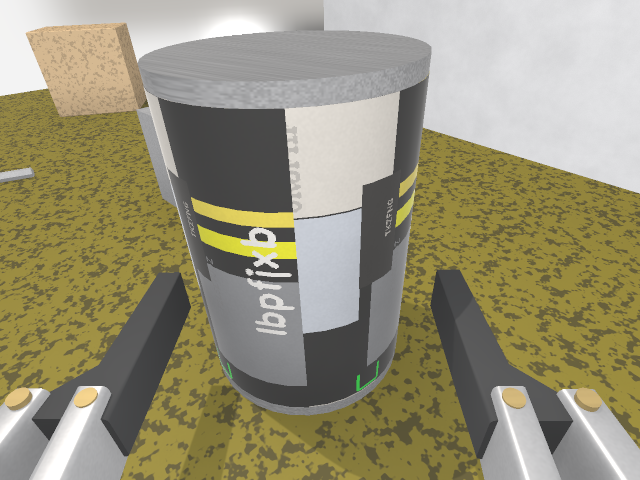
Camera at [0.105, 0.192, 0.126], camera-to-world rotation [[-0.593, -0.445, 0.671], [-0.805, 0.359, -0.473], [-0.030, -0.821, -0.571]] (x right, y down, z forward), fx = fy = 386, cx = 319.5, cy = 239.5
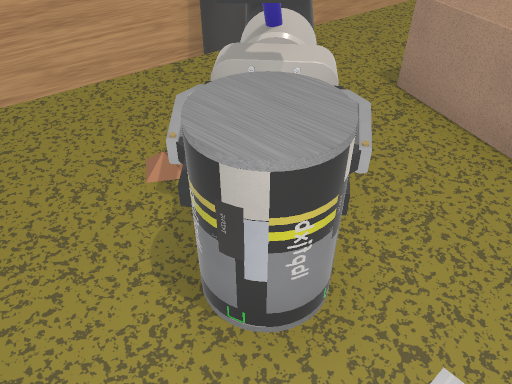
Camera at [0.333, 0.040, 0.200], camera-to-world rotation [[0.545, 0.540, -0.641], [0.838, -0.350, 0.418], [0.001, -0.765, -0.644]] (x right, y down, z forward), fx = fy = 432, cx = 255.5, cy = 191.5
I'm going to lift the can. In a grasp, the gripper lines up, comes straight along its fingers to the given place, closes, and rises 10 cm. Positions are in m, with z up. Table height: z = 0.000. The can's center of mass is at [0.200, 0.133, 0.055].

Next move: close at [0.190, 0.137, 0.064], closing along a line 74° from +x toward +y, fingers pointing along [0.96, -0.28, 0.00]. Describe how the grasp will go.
It's held firmly, and lifts cleanly.
